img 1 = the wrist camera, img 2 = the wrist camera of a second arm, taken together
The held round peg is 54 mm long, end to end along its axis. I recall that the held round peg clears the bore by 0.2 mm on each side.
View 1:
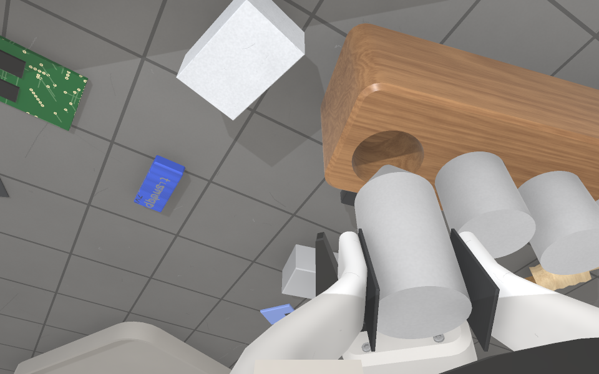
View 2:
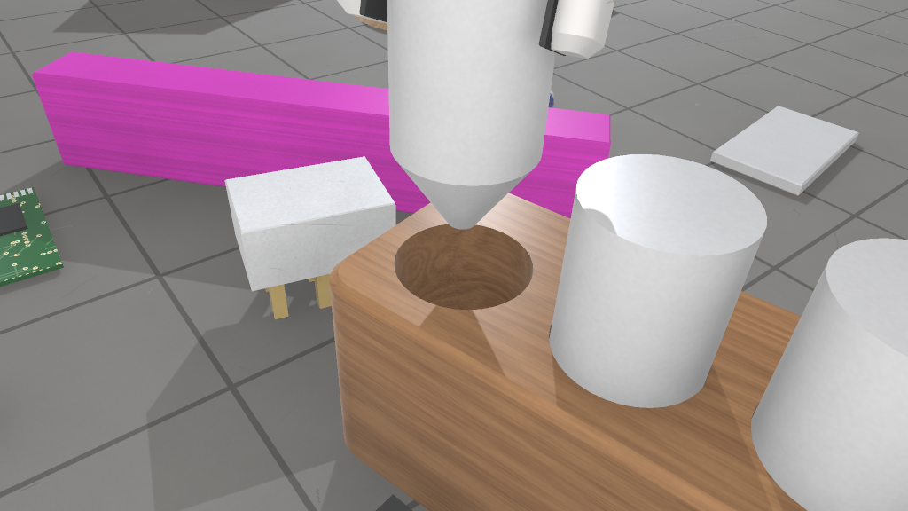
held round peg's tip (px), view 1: (387, 170)
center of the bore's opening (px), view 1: (387, 159)
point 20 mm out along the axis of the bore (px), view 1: (396, 199)
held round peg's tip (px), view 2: (461, 221)
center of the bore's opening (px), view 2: (463, 263)
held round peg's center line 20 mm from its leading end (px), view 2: (467, 118)
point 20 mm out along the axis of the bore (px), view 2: (469, 167)
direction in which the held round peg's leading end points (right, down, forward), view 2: [-0.04, 0.79, 0.61]
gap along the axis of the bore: 7.8 mm
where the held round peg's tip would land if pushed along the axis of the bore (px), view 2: (459, 255)
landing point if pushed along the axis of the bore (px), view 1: (384, 155)

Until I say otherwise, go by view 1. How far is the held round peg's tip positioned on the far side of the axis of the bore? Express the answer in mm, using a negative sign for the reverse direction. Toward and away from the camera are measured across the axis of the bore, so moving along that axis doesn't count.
-2.1

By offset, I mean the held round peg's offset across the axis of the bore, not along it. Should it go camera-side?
No.

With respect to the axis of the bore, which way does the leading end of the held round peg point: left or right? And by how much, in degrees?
0.0°

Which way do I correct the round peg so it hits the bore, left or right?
right
